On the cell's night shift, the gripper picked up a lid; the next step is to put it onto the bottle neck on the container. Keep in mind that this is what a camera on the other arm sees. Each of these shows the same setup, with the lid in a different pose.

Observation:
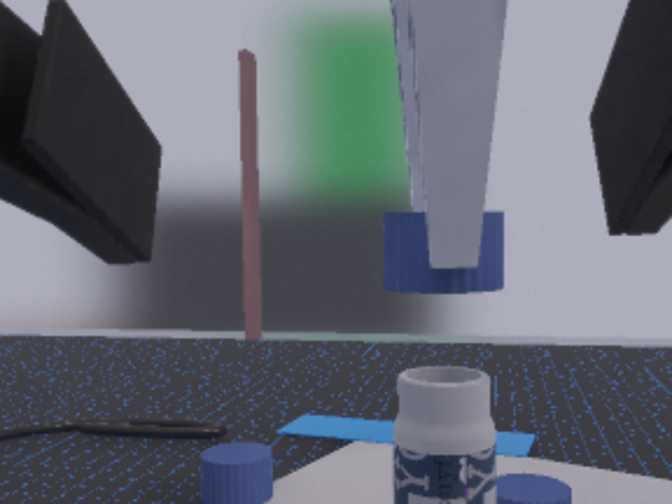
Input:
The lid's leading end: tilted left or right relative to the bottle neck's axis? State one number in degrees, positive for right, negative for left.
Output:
0
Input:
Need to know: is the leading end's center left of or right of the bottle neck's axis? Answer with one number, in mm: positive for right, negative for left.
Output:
0
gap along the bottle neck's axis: 24 mm

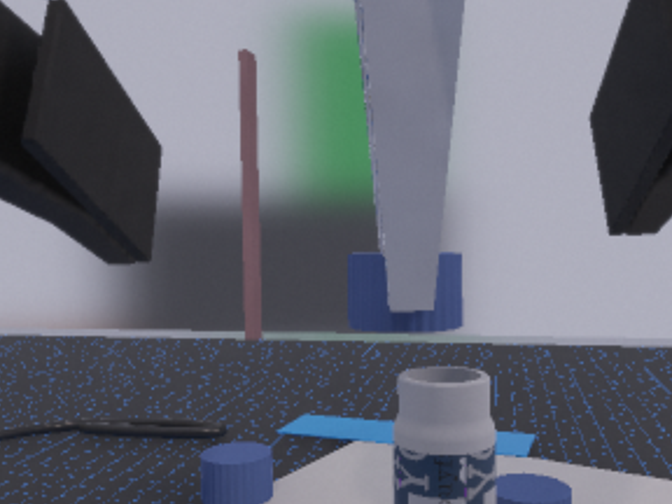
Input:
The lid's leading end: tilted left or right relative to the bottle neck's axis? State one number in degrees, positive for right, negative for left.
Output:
0
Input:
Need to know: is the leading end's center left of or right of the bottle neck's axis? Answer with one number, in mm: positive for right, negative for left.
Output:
-11
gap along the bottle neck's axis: 13 mm

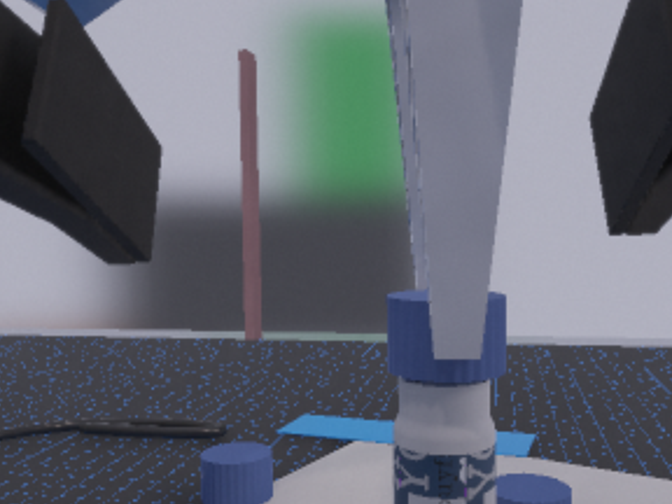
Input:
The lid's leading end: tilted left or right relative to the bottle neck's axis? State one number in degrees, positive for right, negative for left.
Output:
0
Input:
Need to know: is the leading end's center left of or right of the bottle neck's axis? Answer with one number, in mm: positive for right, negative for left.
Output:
+1
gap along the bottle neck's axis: 1 mm

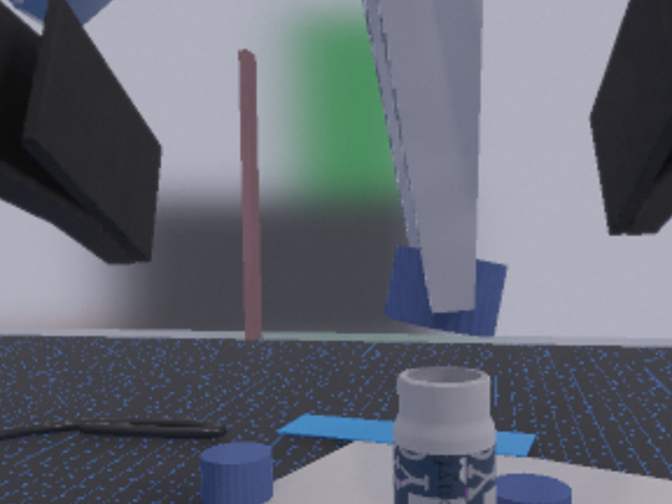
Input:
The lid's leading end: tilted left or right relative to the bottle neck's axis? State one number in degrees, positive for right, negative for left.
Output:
-11
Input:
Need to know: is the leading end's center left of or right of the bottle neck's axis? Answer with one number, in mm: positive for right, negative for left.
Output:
-1
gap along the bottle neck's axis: 12 mm

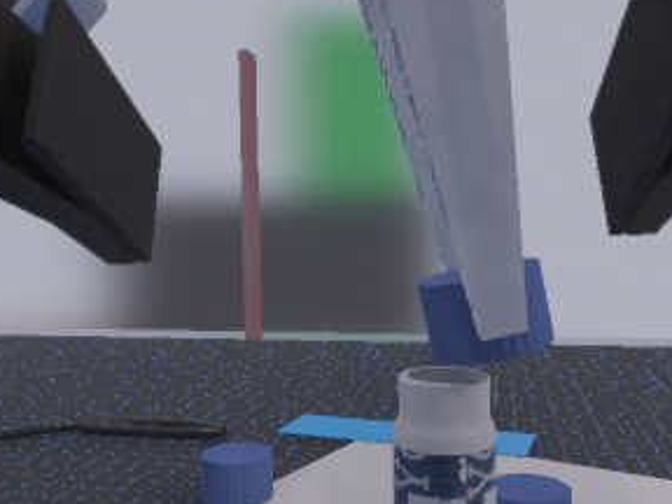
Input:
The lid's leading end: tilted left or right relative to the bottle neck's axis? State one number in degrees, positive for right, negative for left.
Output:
+11
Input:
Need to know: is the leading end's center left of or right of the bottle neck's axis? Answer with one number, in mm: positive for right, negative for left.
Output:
+13
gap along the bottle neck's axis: 9 mm

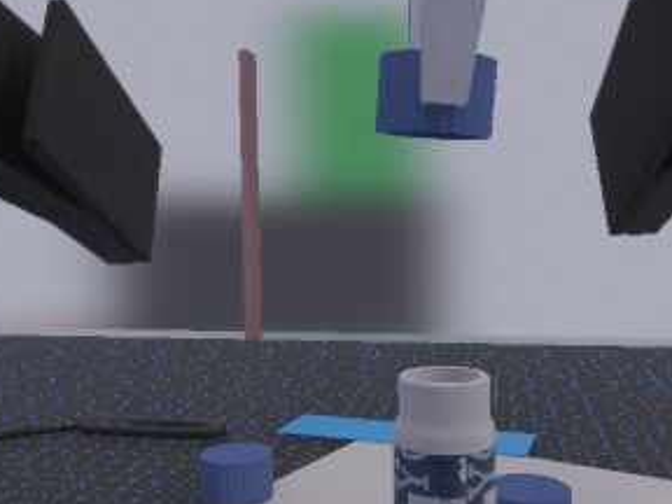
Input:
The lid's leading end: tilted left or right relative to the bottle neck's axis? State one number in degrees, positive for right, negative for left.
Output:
-5
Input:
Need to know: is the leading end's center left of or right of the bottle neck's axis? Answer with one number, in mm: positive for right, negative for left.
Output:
-3
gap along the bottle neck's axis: 66 mm

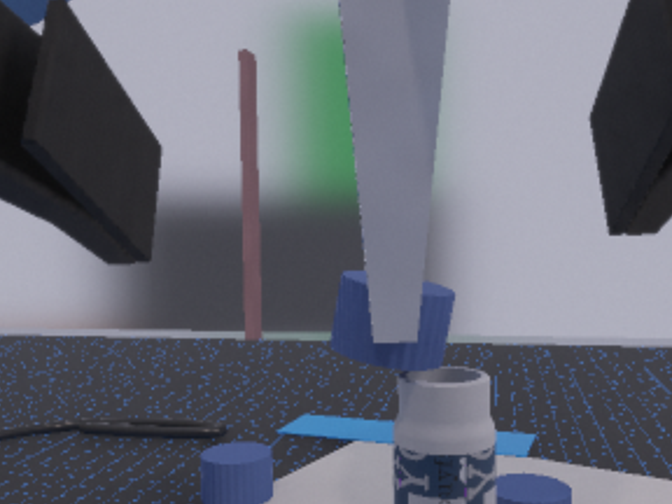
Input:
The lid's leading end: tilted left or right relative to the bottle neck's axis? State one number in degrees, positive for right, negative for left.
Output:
-11
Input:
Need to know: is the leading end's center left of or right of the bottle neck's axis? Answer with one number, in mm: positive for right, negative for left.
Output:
-16
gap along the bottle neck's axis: 5 mm
